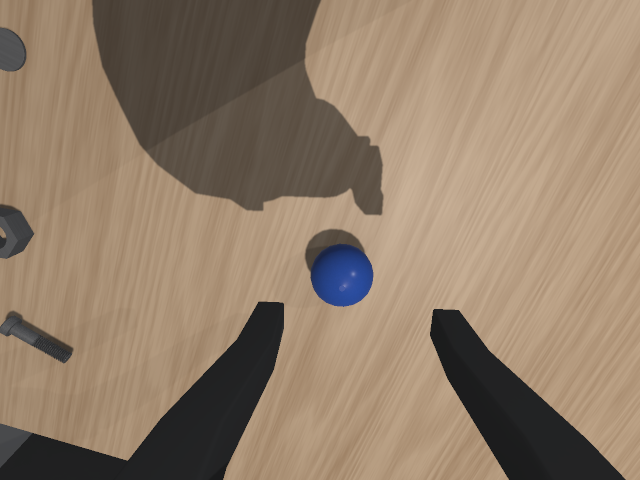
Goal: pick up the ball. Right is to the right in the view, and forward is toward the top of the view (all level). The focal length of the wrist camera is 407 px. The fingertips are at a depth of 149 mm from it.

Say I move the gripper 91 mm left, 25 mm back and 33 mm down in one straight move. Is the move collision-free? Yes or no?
Yes

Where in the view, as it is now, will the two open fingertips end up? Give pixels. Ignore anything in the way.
(103, 326) and (216, 331)

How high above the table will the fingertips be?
61 mm
